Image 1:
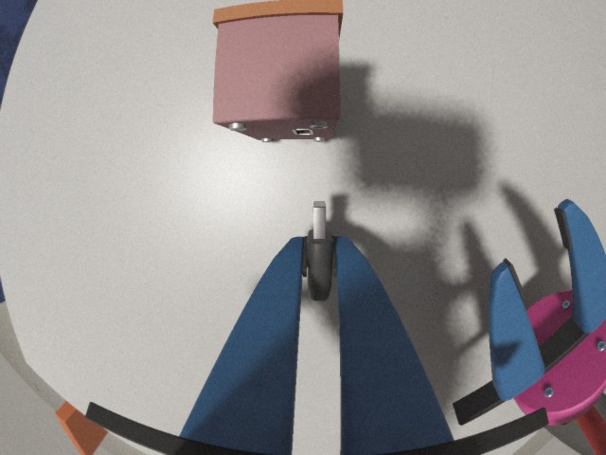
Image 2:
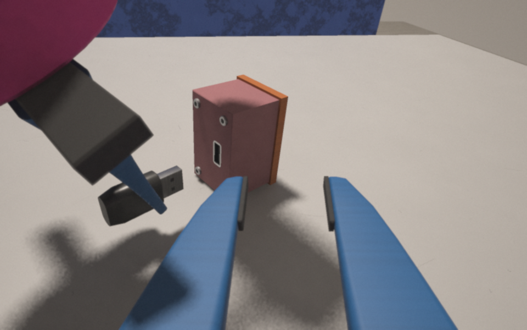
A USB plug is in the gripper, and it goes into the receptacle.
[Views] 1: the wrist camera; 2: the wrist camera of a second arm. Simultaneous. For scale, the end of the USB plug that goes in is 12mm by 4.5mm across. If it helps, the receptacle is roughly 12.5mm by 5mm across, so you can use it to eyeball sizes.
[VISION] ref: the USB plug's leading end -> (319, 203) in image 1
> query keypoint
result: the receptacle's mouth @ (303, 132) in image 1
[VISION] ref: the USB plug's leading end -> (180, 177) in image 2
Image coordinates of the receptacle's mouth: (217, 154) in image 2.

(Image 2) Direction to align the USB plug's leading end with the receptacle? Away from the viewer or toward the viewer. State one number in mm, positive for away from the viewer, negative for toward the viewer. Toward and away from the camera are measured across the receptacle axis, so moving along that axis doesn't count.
4.4

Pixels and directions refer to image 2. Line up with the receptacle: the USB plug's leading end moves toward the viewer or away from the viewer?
away

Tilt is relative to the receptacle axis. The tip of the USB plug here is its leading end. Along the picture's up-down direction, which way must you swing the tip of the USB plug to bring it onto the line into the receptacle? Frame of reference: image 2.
Downward
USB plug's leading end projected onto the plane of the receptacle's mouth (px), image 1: (320, 132)
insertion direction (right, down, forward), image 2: [0.73, -0.33, 0.60]
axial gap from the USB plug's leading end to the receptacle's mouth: 26.1 mm
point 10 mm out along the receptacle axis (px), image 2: (201, 160)
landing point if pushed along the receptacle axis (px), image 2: (224, 159)
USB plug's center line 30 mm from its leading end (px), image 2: (119, 204)
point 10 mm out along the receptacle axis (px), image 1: (303, 159)

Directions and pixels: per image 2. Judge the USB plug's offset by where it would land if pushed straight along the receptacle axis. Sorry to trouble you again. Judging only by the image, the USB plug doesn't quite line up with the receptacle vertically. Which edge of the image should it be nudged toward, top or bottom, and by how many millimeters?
Top, 4.2 mm

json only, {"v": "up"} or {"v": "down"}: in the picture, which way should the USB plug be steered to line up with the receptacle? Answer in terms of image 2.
{"v": "up"}
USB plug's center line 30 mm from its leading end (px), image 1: (319, 277)
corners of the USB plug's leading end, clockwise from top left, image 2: (176, 164), (182, 169), (184, 189), (178, 184)
